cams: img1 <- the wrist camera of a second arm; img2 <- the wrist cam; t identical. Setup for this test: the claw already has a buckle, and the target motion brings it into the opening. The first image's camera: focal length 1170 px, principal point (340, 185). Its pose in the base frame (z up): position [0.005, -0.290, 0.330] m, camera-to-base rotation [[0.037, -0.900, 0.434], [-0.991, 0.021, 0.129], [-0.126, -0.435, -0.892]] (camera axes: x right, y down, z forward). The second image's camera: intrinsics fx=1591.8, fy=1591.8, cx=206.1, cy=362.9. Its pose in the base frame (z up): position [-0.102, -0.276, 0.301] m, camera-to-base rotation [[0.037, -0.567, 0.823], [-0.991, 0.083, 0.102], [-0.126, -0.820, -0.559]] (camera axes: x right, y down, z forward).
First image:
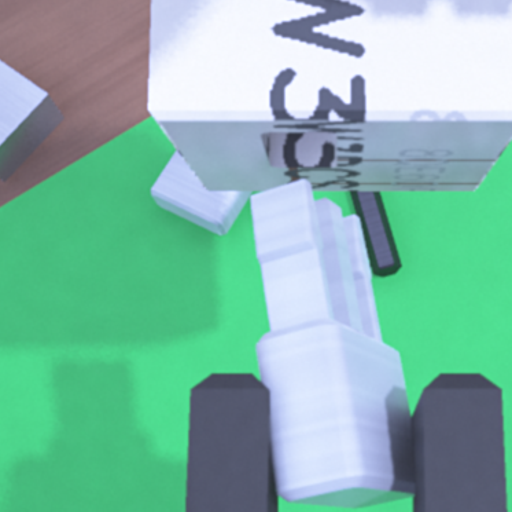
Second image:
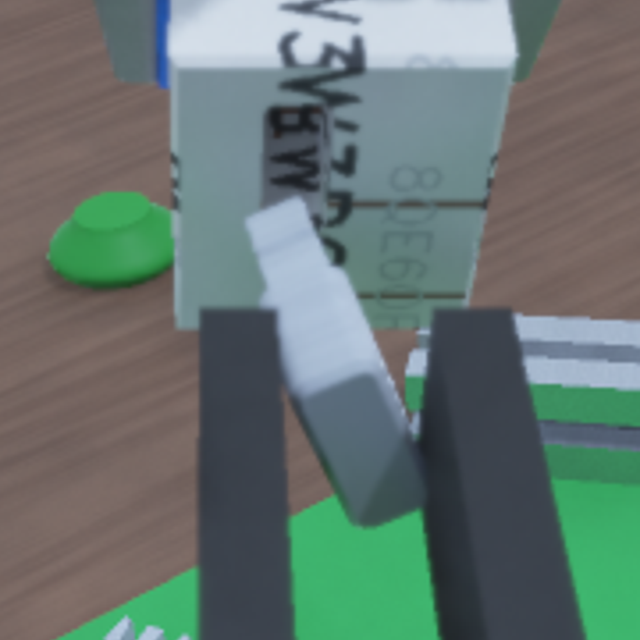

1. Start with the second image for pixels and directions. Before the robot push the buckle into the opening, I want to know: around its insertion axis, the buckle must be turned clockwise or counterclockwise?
Clockwise
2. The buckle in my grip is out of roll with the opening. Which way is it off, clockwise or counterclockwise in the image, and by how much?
Counterclockwise, by 20.9°.
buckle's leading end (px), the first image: (307, 207)
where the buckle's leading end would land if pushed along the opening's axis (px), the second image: (295, 232)
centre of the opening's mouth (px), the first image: (301, 151)
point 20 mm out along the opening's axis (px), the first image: (300, 328)
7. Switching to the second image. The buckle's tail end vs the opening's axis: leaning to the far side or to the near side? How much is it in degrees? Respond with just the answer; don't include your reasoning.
10.9° to the near side
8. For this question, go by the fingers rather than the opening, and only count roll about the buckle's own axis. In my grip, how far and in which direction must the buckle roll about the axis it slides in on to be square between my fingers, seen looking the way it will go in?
21.9° clockwise
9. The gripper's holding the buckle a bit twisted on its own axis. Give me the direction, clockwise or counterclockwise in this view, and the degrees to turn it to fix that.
Clockwise, 21.9°
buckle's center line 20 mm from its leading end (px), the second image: (334, 365)
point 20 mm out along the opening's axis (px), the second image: (302, 298)
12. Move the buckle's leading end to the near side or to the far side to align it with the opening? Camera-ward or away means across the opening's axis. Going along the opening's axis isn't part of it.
near side
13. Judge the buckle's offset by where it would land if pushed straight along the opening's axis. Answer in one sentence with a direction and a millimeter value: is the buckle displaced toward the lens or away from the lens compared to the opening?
It is displaced 10 mm away from the lens.
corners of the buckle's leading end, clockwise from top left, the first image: (248, 196), (304, 179), (360, 218), (309, 233)
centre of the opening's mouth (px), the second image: (295, 171)
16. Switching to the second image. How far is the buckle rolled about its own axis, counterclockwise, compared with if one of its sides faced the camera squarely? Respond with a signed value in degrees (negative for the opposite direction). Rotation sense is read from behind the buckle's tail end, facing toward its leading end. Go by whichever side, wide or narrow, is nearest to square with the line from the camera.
3.6
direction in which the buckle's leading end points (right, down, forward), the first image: [-0.17, -0.92, 0.35]
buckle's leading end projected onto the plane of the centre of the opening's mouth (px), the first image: (307, 167)
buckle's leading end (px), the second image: (297, 262)
